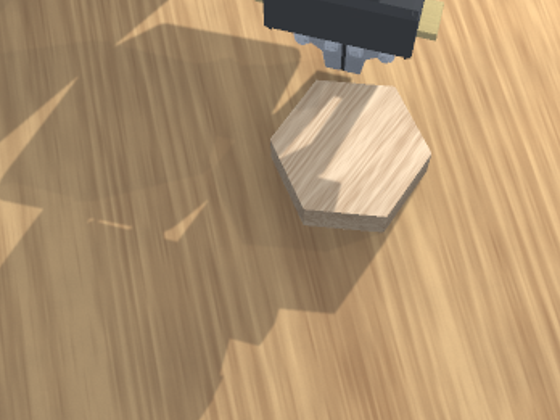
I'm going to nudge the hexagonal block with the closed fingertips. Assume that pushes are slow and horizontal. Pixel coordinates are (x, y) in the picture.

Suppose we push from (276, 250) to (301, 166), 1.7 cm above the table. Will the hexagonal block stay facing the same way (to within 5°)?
No.
